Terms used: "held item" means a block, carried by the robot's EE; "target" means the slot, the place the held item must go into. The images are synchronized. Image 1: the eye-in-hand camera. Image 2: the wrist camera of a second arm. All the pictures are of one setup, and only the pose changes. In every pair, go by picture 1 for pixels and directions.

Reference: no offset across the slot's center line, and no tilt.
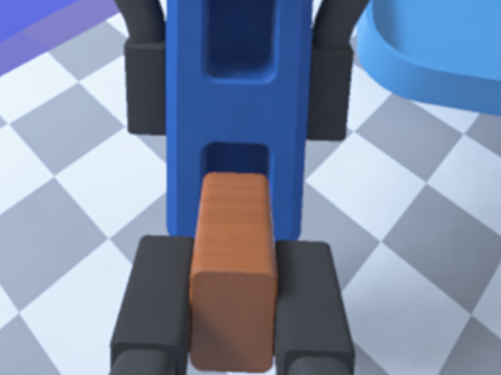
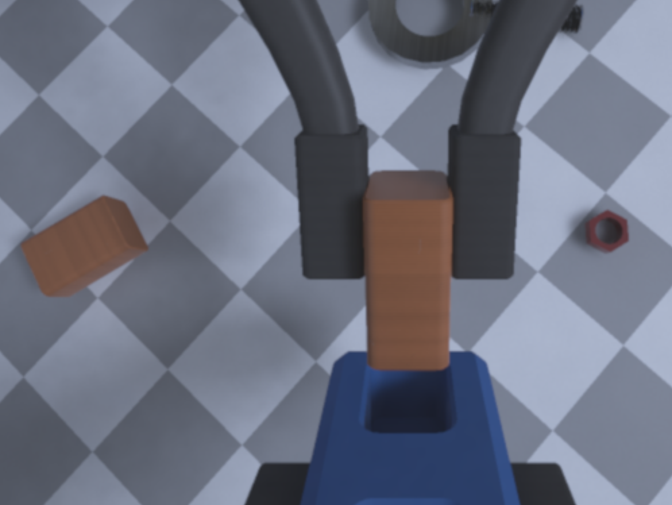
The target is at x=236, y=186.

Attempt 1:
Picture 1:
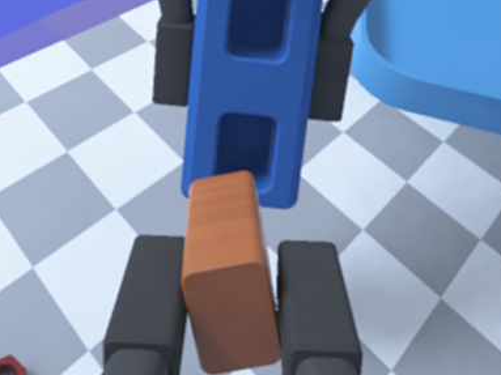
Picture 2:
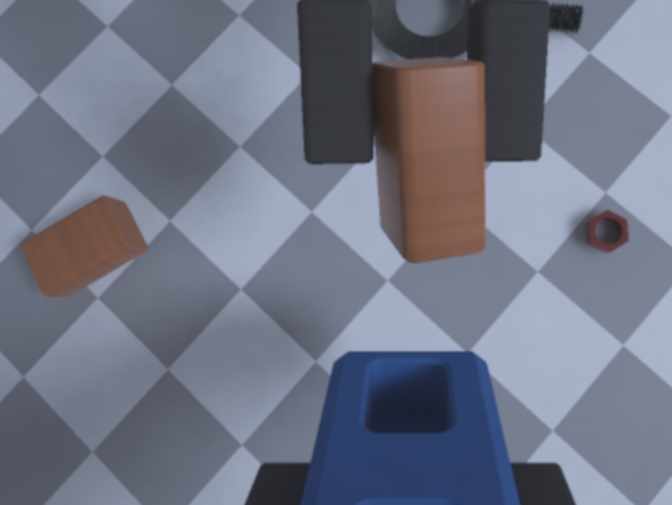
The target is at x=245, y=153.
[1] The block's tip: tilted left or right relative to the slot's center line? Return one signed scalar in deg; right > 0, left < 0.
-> -2.8
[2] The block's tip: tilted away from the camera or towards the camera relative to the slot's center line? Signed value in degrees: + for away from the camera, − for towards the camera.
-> 0.1
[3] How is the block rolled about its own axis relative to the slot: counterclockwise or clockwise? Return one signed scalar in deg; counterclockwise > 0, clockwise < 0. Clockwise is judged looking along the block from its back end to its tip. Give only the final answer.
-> 16.0
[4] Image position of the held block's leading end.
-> x=228, y=216
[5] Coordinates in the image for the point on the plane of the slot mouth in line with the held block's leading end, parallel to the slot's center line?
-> x=231, y=152

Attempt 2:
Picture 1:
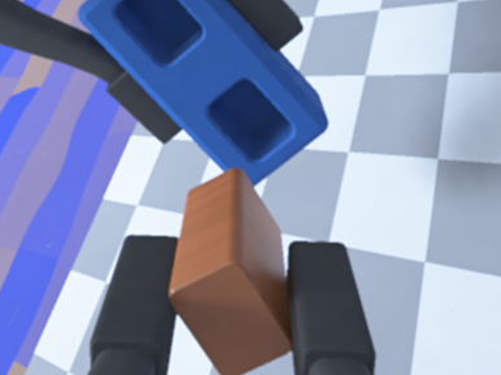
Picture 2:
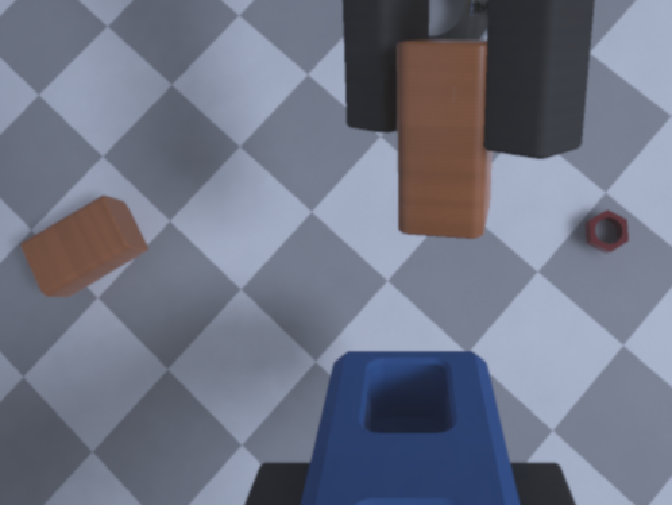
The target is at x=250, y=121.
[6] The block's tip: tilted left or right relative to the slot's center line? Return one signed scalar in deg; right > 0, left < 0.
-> 0.0
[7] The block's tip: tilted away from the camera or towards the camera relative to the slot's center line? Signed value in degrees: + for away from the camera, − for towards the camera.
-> 0.0
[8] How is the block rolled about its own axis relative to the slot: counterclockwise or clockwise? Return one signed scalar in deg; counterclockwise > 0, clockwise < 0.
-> -11.1
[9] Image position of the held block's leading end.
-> x=234, y=214
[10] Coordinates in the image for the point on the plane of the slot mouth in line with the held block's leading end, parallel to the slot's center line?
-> x=236, y=141

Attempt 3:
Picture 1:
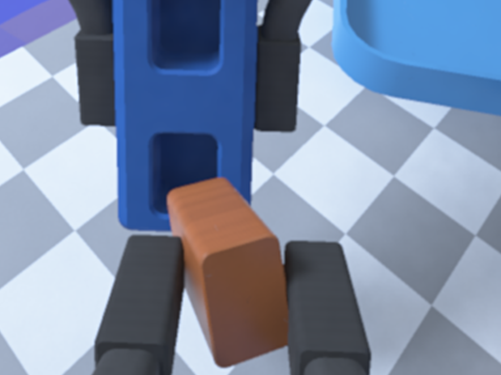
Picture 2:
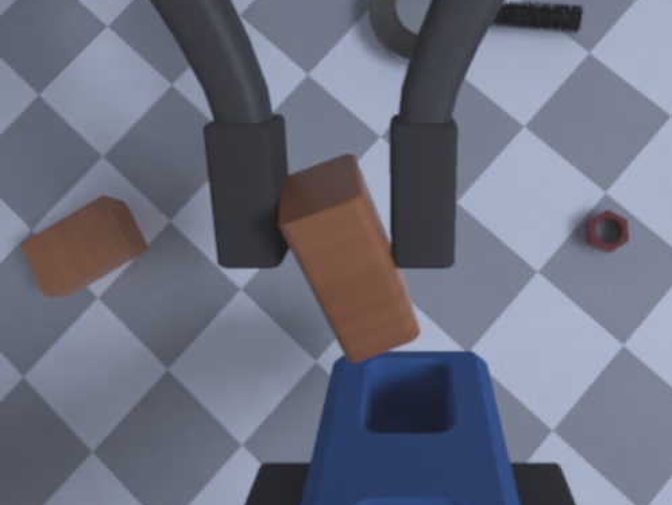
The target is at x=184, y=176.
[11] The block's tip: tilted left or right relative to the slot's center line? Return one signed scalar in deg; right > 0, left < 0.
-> -16.0
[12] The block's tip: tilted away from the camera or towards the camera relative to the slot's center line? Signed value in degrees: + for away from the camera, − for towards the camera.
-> 14.5
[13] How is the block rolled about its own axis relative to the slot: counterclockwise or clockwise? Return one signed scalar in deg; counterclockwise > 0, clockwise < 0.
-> 8.5
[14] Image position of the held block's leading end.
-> x=204, y=227
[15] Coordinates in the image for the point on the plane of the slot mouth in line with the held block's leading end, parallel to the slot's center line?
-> x=208, y=193

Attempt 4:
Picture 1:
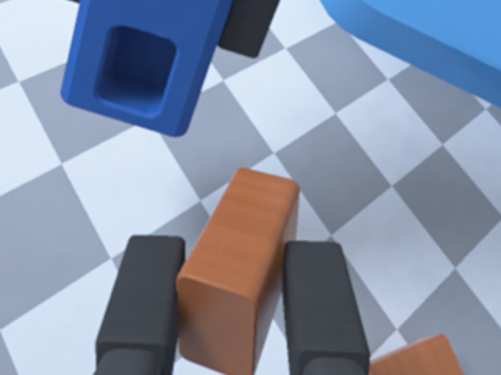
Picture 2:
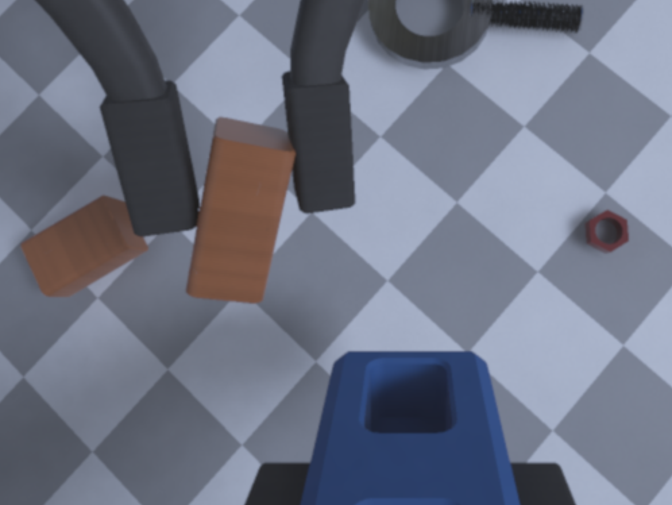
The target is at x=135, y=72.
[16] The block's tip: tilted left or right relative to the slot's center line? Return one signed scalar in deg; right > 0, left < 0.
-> 15.2
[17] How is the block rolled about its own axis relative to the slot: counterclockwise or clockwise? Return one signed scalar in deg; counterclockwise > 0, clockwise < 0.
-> 16.5
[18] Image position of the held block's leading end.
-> x=265, y=210
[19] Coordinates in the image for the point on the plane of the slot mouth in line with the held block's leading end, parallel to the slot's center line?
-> x=267, y=153
